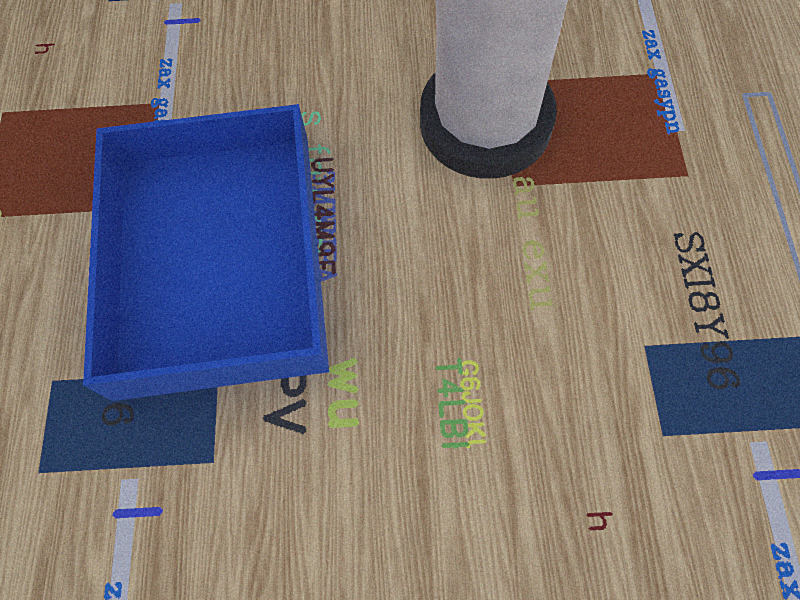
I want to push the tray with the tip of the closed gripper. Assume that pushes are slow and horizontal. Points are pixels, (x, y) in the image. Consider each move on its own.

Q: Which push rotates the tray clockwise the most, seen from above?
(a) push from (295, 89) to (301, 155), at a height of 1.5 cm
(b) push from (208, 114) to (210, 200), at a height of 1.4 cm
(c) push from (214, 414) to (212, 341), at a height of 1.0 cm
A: (a)

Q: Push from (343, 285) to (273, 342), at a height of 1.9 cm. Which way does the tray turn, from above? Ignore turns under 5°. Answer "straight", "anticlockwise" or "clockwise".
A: clockwise

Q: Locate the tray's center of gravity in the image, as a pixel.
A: (212, 251)
